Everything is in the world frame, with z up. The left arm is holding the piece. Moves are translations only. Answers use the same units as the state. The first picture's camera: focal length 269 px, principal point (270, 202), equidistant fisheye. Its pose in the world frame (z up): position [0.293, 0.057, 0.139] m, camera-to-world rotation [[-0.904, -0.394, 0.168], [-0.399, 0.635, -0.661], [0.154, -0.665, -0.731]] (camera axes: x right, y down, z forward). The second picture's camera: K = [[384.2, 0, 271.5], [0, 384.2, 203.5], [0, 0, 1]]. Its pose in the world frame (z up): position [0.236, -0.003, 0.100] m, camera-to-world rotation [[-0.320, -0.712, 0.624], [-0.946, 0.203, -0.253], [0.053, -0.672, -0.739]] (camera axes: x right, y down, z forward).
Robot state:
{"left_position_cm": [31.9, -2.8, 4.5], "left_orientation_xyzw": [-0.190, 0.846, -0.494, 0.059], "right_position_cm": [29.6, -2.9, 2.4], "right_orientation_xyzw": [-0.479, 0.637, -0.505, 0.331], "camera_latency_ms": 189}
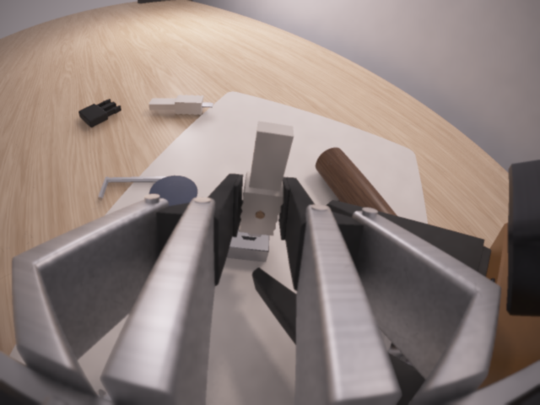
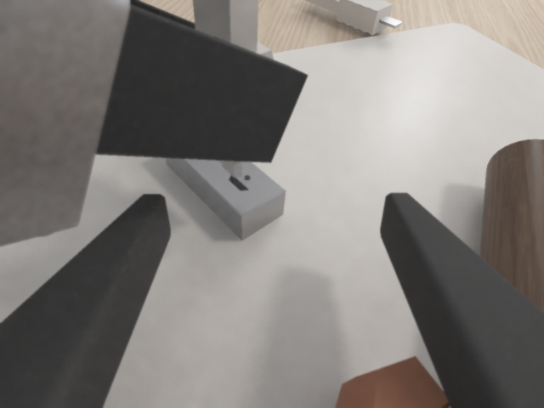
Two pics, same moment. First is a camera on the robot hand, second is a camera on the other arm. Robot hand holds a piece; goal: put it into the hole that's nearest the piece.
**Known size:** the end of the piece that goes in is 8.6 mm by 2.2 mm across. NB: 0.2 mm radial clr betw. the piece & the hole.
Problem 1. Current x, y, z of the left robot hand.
[31.9, -2.8, 4.5]
